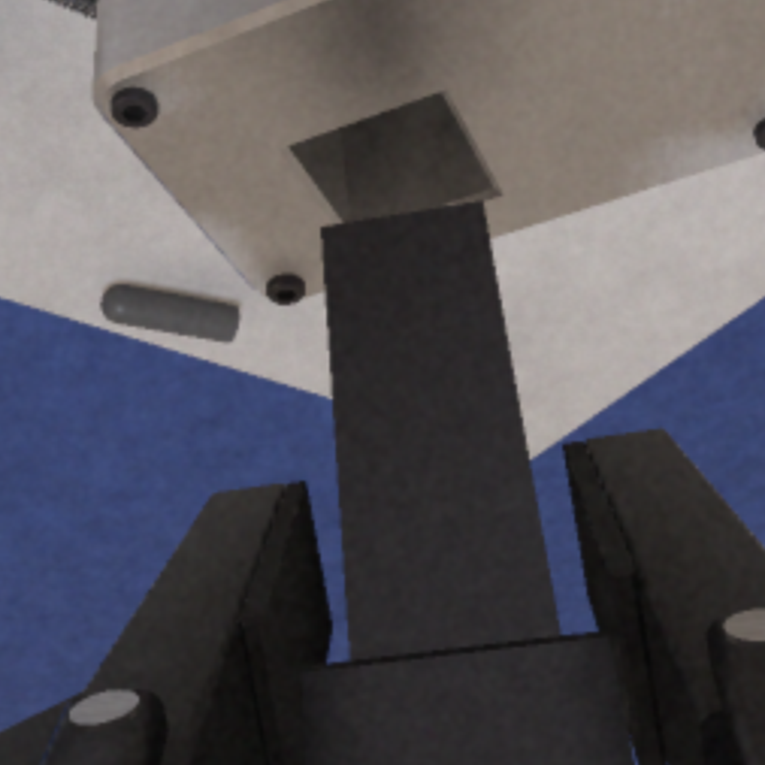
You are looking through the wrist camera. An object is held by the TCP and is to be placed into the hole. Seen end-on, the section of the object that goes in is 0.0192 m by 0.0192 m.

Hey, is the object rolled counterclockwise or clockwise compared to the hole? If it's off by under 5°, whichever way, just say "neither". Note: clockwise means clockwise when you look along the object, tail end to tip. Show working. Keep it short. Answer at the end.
Across its tip, its midline runs from [334, 276] to [490, 252]
Matched to the hole, that would run from [340, 287] to [486, 240]
So it's rolled about 14° clockwise
=> clockwise
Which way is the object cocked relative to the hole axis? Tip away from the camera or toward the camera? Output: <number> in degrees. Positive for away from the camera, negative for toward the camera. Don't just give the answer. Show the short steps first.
If it were straight, the object would be seen about 54° from end-on
It's seen about 51° from end-on
Its tail end leans 54 - 51 = 3° toward the camera, so its tip points away from the camera
=> 3
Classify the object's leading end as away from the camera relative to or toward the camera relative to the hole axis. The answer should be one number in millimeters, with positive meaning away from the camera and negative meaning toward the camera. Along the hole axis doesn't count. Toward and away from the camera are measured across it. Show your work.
Tip at [412, 264], hole at [394, 172]
Gap along the axis ≈ 18.3 mm
Pushed straight in, it lands at [396, 152]
Its miss has a component of 19.6 px toward the camera
Scale that way ≈ 4.96 px/mm
Offset = 19.6 / 4.96 = 4.0 mm
=> -4.0
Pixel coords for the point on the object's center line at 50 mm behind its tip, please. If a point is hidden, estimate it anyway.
[462, 662]
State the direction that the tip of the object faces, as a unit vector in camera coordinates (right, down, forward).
[-0.04, -0.75, 0.66]
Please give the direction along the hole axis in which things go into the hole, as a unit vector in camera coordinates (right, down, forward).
[-0.05, -0.78, 0.63]
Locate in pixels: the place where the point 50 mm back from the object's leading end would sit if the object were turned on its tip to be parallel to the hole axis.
[468, 670]
